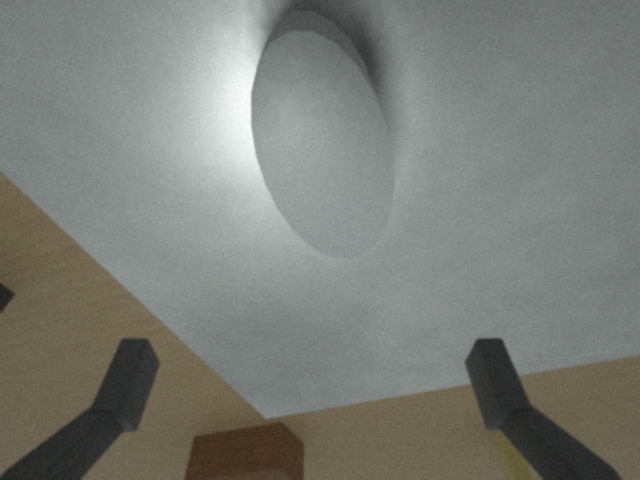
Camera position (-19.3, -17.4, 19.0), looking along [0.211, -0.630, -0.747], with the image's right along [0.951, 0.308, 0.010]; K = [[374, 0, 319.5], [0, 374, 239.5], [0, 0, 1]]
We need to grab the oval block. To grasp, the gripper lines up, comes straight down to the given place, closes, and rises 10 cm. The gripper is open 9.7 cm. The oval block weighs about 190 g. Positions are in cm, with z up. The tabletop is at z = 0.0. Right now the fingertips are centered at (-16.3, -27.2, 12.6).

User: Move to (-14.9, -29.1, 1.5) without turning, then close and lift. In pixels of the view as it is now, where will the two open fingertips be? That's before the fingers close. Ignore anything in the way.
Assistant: (241, 200) and (411, 201)

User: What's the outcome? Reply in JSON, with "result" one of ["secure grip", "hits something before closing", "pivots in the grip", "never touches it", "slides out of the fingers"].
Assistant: {"result": "secure grip"}

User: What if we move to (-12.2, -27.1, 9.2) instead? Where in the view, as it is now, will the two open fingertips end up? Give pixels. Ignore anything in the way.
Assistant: (291, 292) and (533, 292)

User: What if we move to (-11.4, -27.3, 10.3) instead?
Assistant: (307, 322) and (559, 322)

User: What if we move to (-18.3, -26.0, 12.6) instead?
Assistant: (81, 319) and (432, 319)

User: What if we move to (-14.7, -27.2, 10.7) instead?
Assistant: (219, 311) and (492, 311)

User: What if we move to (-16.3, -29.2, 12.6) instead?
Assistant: (153, 382) and (436, 381)

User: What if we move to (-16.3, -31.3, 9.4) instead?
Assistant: (175, 335) and (395, 335)

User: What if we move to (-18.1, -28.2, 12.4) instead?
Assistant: (98, 353) and (402, 353)

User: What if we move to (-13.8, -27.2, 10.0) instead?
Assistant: (247, 301) and (506, 301)
